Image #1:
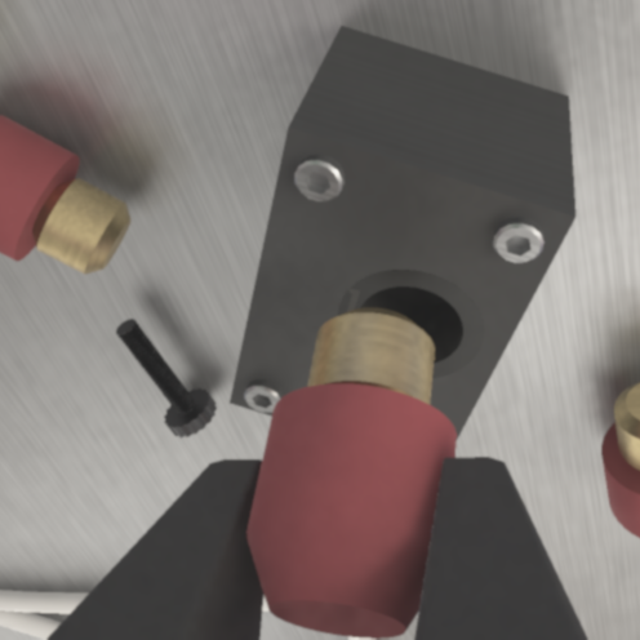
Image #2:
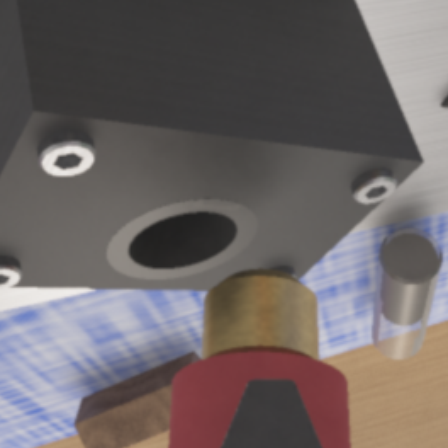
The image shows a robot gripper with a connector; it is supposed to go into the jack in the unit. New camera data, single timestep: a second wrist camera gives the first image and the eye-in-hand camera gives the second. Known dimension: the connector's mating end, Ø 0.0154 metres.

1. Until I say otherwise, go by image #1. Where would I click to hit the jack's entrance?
x=409, y=327

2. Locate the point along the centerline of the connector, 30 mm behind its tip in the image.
x=344, y=564

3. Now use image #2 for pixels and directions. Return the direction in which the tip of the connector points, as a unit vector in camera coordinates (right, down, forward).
[0.00, -0.83, 0.55]

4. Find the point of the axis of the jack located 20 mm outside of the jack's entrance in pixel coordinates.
x=215, y=373

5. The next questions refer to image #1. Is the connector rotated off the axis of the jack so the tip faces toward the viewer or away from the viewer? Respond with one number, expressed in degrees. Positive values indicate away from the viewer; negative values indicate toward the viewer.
-14

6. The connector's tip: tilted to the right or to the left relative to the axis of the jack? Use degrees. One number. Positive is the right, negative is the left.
-4

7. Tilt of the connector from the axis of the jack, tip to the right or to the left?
Left

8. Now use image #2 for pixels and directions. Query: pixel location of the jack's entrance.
x=183, y=241

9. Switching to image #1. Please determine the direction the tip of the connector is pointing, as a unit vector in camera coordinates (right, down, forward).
[0.14, -0.79, 0.60]

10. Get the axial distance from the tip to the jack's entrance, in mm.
10 mm

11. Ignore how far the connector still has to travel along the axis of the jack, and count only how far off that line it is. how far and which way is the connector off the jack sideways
4 mm left

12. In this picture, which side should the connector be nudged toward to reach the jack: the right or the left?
It should be nudged toward the right.

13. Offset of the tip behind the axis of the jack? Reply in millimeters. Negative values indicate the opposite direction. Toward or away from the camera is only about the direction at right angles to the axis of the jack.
-8

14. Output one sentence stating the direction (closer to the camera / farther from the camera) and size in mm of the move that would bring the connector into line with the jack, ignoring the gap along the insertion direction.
Move it 8 mm farther from the camera.

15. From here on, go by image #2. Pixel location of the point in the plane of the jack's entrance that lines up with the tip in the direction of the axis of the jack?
x=243, y=224

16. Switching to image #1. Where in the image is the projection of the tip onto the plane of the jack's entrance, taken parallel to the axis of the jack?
x=389, y=282

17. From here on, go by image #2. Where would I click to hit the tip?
x=260, y=287

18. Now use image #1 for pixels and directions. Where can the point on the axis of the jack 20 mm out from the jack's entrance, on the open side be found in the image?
x=389, y=433

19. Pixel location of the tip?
x=377, y=330

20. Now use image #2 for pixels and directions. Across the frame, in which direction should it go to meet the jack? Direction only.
left

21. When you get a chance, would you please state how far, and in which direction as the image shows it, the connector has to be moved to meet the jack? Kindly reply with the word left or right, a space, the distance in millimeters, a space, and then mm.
left 9 mm
